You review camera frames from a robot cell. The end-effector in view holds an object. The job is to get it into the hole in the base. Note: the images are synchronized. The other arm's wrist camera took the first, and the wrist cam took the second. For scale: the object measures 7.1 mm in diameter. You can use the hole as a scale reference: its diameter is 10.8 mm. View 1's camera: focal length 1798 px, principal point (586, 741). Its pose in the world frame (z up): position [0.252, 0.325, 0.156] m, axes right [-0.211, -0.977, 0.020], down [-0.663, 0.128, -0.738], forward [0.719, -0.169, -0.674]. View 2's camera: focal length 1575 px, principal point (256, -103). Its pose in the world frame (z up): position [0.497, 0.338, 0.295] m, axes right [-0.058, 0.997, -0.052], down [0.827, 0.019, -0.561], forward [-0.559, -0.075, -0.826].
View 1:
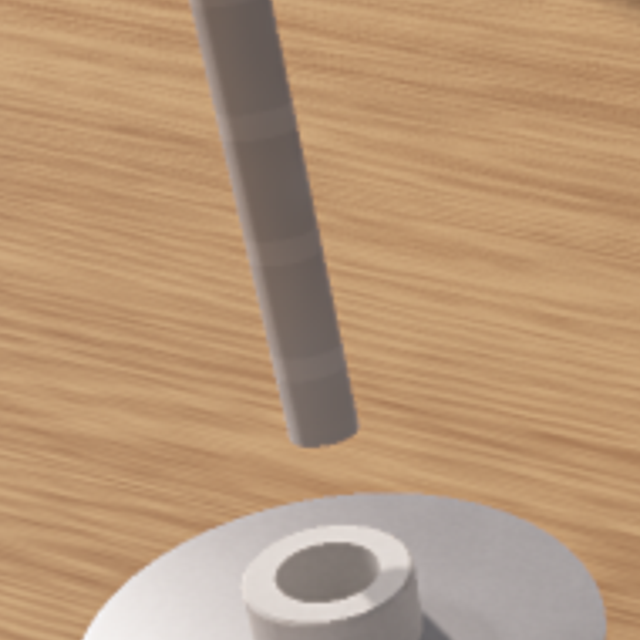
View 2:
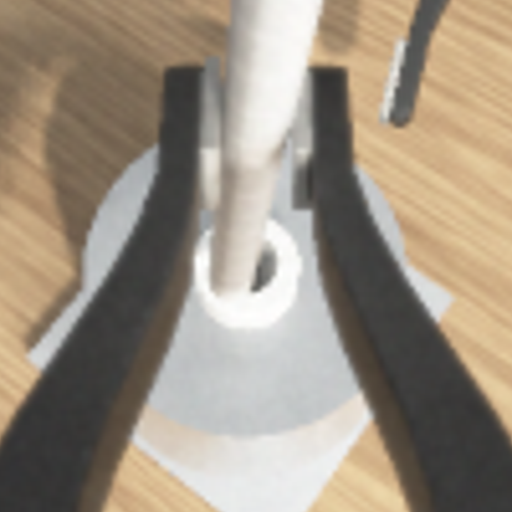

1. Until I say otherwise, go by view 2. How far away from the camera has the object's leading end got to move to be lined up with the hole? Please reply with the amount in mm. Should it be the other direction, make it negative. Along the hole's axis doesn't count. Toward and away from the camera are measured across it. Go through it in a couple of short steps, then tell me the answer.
View 2: tip at (230, 278), hole at (246, 262)
View 1: tip at (324, 432), hole at (327, 571)
Let g be the gap along the axis, d the offset away from view 2's camera, and s the offset to the right in view 2
s ≈ -2.5 mm
In view 2 it looks -2.5 mm out along the axis: 0.31 g + 0.95 d + 0.01 s = -2.5
In view 1 it looks 13.7 mm out along the axis: 0.83 g - 0.56 d - 0.02 s = 13.7
Solving: g = 12.0 mm, d = -6.5 mm
=> 6.5
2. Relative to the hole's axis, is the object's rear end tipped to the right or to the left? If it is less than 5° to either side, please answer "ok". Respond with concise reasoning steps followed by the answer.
Tip at (230, 278)
50 mm back along its center line: (240, 214)
If it were straight, that would be at (231, 159)
The difference has a component of 10.7 px to the right
At about 7.72 px/mm, that's 10.7 / 7.72 = 1.4 mm
Its rear end leans asin(1.4 / 50) = 2° that way, so its tip points to the left
=> ok
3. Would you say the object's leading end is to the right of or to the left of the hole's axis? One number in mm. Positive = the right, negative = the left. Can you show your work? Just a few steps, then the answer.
Tip at (230, 278), hole at (246, 262)
Gap along the axis ≈ 12.1 mm
Pushed straight in, it lands at (229, 301)
Its miss has a component of 15.2 px to the left
Scale that way ≈ 6.05 px/mm
Offset = 15.2 / 6.05 = 2.5 mm
=> -2.5
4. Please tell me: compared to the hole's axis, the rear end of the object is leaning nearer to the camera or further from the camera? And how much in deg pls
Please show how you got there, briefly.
Tip at (230, 278)
50 mm back along its center line: (240, 214)
If it were straight, that would be at (231, 159)
The difference has a component of 53.1 px nearer to the camera
At about 7.34 px/mm, that's 53.1 / 7.34 = 7.2 mm
Its rear end leans asin(7.2 / 50) = 8° that way, so its tip points further from the camera
=> nearer, 8°
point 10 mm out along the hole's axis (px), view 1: (311, 488)
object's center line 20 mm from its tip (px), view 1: (282, 236)
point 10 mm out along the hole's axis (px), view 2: (246, 242)
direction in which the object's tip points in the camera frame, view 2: [-0.04, 0.39, 0.92]
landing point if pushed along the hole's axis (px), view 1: (342, 532)
